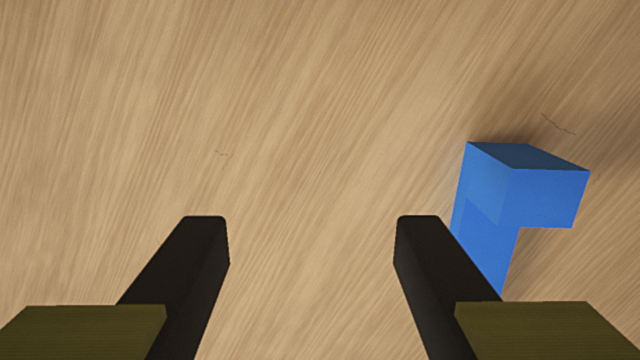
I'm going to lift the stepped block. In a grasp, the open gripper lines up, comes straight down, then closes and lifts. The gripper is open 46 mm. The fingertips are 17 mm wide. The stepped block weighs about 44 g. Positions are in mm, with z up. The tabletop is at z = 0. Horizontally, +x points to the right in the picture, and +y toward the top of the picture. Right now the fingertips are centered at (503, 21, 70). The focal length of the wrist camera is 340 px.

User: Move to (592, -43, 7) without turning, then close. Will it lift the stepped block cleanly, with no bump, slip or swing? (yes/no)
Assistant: yes
